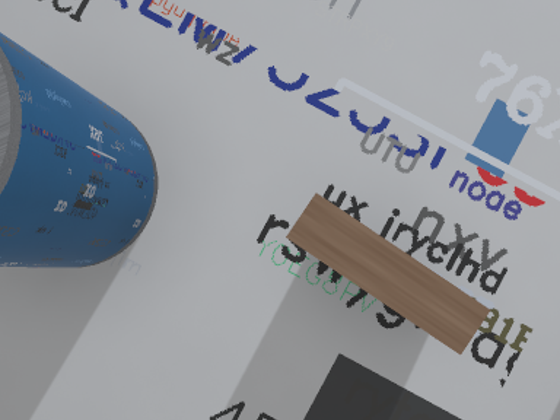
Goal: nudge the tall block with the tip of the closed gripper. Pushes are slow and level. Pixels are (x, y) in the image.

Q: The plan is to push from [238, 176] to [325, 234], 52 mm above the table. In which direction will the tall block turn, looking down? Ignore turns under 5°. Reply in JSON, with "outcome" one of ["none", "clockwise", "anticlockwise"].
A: {"outcome": "none"}
